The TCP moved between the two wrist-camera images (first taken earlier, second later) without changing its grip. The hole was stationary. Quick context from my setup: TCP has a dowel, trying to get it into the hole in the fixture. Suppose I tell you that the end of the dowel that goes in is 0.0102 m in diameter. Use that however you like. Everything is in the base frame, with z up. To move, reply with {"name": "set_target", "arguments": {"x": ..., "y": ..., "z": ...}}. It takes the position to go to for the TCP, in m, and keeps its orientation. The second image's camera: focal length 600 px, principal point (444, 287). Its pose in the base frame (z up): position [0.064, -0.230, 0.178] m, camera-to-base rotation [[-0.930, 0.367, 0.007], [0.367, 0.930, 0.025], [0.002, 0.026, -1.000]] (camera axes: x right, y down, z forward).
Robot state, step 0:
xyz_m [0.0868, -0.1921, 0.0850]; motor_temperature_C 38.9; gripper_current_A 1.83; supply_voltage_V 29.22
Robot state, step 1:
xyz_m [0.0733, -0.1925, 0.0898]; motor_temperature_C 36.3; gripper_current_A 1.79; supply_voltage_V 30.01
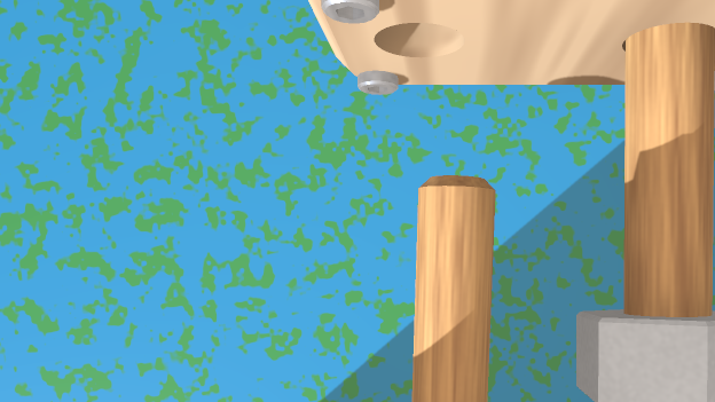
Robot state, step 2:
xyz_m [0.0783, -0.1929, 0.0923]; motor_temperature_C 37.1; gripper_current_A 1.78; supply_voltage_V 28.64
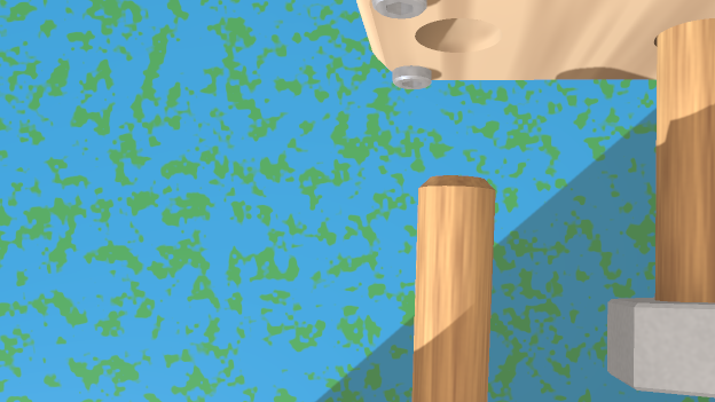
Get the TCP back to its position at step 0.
{"name": "set_target", "arguments": {"x": 0.0868, "y": -0.1921, "z": 0.0850}}
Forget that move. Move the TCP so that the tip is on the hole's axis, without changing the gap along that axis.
{"name": "set_target", "arguments": {"x": 0.0782, "y": -0.1929, "z": 0.0957}}
